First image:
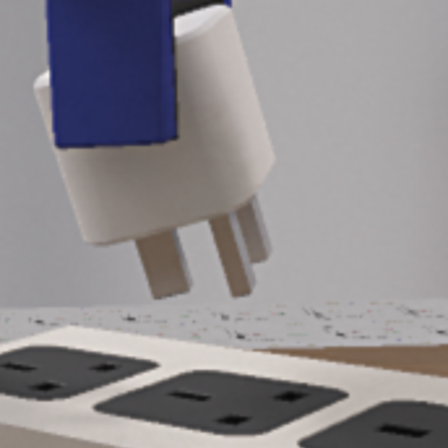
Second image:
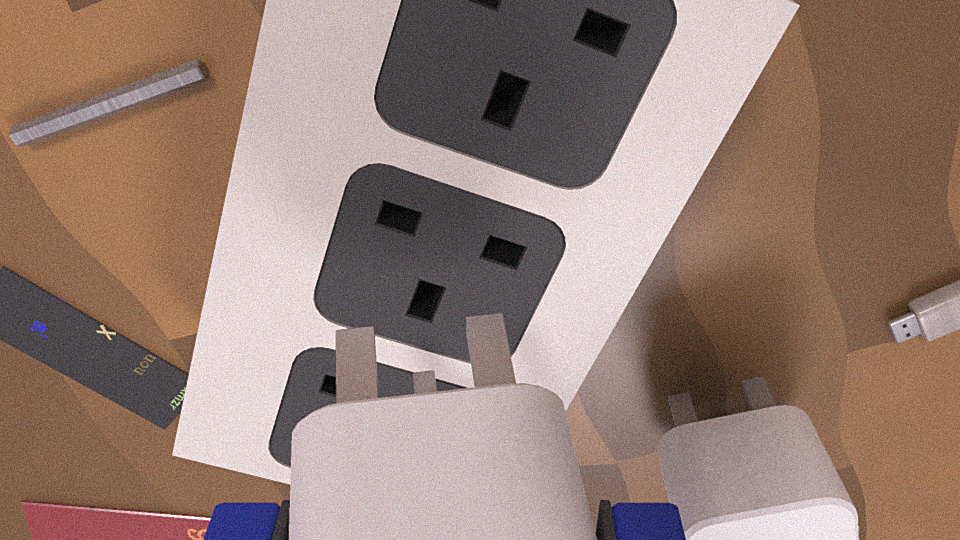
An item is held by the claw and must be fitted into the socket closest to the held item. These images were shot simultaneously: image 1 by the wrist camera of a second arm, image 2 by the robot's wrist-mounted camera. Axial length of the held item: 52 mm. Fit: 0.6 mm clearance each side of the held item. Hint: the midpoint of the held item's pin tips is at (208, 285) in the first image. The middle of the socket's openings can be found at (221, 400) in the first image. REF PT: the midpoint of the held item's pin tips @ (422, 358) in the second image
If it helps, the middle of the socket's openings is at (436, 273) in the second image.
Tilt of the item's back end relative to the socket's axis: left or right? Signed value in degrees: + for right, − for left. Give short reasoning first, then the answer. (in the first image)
Tip at (208, 285)
30 mm back along its center line: (165, 147)
If it were straight, that would be at (210, 138)
The difference has a component of 44.4 px left
At about 5.06 px/mm, that's 44.4 / 5.06 = 8.8 mm
Its back end leans asin(8.8 / 30) = 17° that way, so its tip points right
Answer: -17

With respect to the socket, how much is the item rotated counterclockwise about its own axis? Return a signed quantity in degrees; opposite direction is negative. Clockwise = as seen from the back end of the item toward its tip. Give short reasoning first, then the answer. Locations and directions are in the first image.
Across its tip, its midline runs from (156, 298) to (263, 272)
Matched to the socket, that would run from (163, 291) to (256, 279)
So it's rolled about 20° counterclockwise
Answer: +20

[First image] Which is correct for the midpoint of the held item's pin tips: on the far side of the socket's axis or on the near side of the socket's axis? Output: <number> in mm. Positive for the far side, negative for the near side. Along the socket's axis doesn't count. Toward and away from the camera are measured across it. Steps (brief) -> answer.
The first image: tip at (208, 285), socket at (221, 400)
The second image: tip at (422, 358), socket at (436, 273)
Let g be the gap along the axis, d the offset away from the first image's camera, and s the offset to the right in the first image
s ≈ -2.8 mm
In the first image it looks 23.5 mm out along the axis: 0.97 g + 0.25 d = 23.5
In the second image it looks -0.8 mm across the axis (right is positive): -0.95 d - 0.32 s = -0.8
Solving: g = 23.8 mm, d = 1.8 mm
Answer: +1.8

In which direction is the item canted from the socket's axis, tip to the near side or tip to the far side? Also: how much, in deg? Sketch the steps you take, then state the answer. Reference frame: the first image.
If it were straight, the item would be seen about 80° from end-on
It's seen about 75° from end-on
Its back end leans 80 - 75 = 5° to the near side, so its tip points to the far side
Answer: far side, 5°

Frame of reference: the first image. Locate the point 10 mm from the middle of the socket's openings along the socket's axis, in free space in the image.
(221, 353)

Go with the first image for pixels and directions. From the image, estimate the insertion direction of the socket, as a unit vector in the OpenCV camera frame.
[0.03, 0.97, 0.23]

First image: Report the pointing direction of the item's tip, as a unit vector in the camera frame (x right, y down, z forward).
[0.34, 0.91, 0.25]

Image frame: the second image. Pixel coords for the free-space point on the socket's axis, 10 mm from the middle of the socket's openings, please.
(433, 301)

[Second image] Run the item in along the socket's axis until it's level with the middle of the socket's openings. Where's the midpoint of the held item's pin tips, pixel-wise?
(431, 286)

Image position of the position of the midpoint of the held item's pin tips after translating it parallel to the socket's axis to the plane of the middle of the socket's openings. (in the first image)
(207, 397)

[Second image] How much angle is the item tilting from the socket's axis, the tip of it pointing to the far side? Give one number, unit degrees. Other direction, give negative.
-15

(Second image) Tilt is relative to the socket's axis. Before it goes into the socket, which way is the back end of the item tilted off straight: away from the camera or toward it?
The back end is tilted 15° away from the camera.
